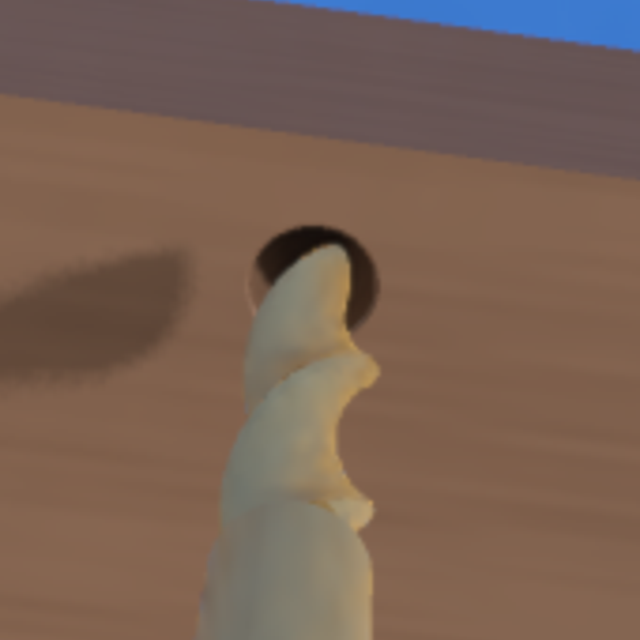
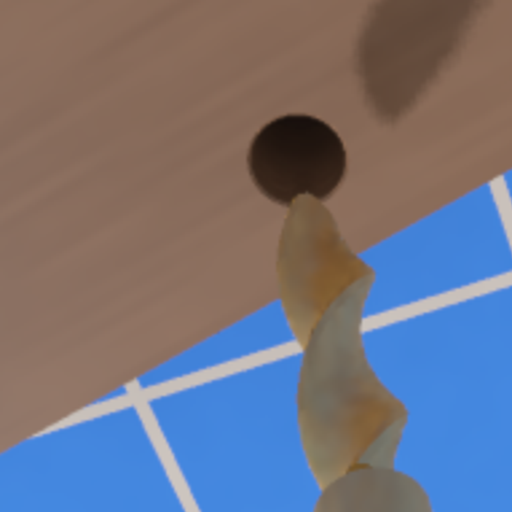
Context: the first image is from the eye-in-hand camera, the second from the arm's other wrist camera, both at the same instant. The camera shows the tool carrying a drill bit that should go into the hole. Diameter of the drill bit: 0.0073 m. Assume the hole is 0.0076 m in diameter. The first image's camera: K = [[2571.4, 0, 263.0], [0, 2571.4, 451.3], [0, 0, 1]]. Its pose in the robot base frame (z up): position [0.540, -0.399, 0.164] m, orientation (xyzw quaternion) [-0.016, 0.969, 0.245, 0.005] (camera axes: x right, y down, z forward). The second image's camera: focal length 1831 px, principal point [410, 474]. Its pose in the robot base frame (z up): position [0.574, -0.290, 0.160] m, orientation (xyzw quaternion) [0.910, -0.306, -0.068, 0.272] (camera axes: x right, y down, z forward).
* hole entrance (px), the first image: [312, 285]
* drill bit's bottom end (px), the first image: [317, 302]
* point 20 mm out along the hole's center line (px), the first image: [312, 443]
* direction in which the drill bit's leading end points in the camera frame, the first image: [0.05, -0.39, 0.92]
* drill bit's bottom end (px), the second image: [317, 232]
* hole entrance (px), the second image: [298, 160]
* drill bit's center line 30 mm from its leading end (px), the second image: [360, 458]
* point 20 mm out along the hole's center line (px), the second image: [295, 273]
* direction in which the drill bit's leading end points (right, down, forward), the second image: [-0.13, -0.58, 0.80]
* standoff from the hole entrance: 8 mm
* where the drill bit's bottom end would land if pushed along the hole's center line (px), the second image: [317, 188]
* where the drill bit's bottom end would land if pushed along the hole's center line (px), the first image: [317, 243]
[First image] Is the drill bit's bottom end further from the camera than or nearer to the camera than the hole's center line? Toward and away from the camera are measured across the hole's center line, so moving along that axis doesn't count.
nearer
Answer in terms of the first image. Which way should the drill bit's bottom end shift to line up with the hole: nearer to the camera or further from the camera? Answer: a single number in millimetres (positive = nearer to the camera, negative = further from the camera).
-3
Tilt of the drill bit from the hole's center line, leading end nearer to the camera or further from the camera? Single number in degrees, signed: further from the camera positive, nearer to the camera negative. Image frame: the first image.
5.7
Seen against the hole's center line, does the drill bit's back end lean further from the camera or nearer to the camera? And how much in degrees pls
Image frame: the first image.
nearer, 5.7°
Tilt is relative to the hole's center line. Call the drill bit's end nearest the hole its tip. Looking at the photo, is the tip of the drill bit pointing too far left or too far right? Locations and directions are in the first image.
It's pointing too far right.
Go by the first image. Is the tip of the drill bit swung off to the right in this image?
Yes.
